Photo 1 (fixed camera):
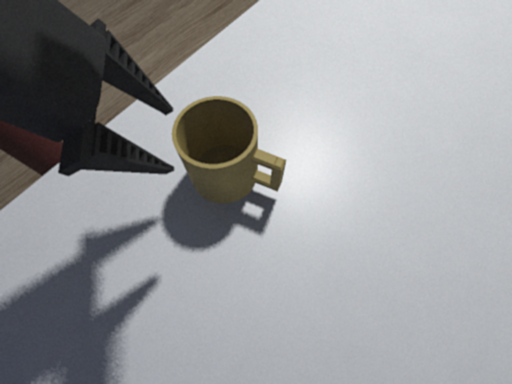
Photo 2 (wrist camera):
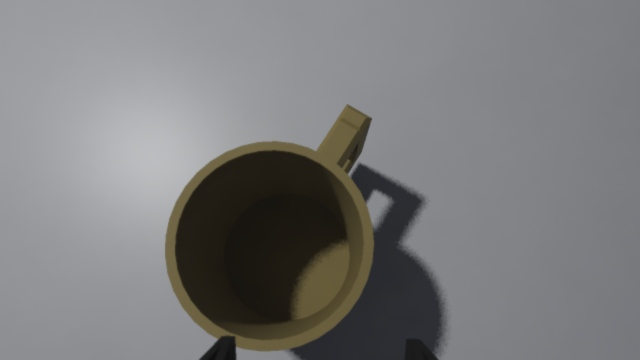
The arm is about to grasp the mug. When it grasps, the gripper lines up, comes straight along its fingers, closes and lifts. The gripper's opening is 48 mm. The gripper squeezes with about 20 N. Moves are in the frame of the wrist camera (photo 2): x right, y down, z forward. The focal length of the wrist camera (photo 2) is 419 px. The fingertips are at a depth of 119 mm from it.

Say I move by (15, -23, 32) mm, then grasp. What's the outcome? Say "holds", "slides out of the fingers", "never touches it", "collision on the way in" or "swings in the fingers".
holds
